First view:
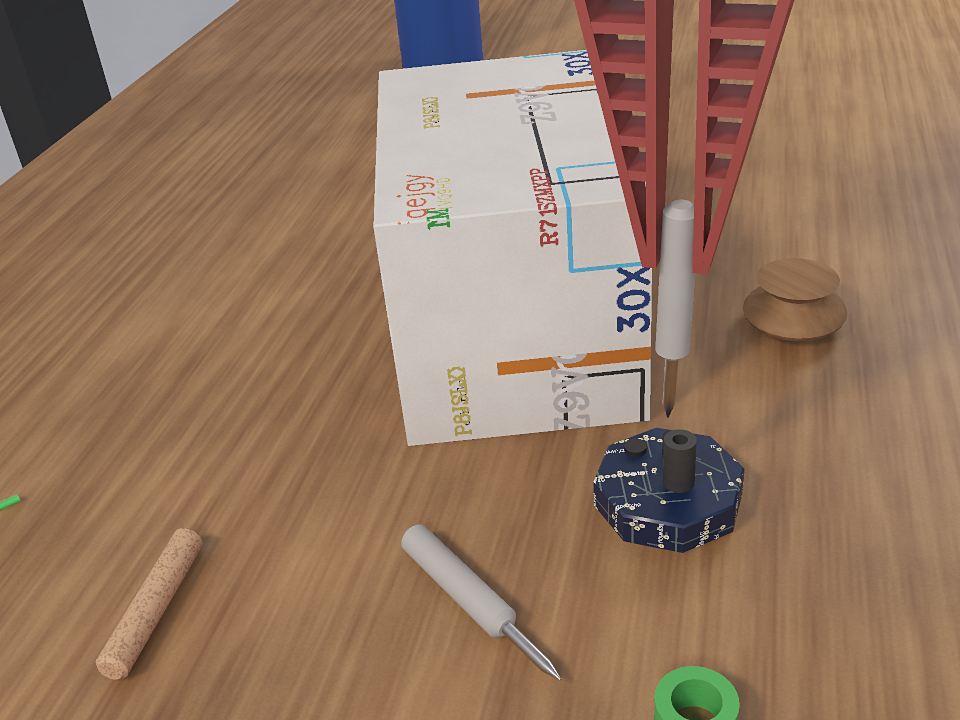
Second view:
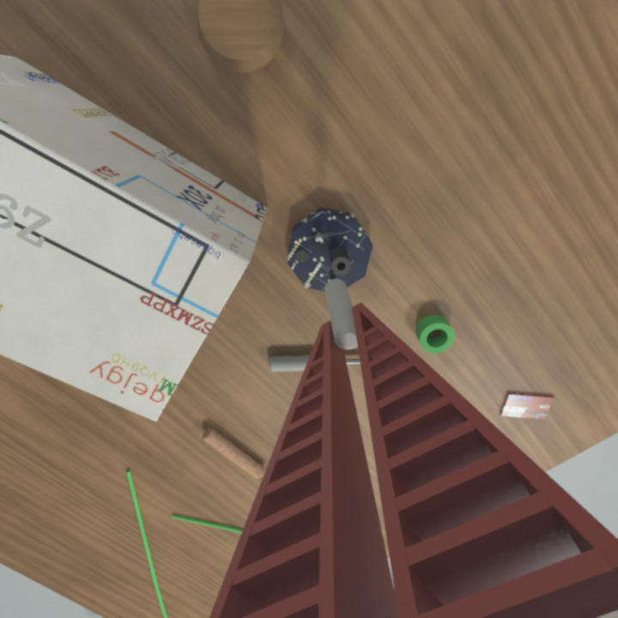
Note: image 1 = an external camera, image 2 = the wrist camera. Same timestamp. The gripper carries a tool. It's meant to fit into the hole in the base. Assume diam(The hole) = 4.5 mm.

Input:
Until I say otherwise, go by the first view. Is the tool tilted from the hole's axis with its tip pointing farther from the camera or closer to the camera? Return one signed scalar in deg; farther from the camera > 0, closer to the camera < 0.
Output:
0

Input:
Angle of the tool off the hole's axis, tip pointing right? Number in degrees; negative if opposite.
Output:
-2

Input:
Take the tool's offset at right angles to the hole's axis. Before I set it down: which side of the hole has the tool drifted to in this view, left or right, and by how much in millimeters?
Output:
Left, 3.7 millimeters

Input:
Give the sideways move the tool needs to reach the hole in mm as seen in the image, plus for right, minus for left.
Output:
+3.7 mm

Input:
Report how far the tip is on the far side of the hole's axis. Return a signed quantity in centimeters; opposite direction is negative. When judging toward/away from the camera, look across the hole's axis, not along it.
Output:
+0.38
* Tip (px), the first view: x=667, y=417
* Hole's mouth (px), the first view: x=680, y=439
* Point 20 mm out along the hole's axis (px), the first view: x=682, y=384
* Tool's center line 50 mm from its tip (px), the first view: x=677, y=271
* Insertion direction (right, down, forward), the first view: [0.08, 0.81, 0.58]
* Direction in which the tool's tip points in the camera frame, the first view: [0.05, 0.81, 0.59]
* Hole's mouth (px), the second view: x=341, y=266
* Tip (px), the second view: x=331, y=270
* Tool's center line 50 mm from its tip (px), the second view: x=342, y=314
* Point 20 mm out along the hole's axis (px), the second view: x=344, y=281
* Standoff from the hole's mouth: 0.51 cm
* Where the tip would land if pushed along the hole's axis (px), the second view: x=330, y=266
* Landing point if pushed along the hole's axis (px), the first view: x=667, y=430

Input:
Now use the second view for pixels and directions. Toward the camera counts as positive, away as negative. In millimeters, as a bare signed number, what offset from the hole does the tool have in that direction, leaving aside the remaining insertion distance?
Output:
1.2

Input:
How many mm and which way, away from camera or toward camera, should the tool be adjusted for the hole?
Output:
1.2 mm away from the camera.
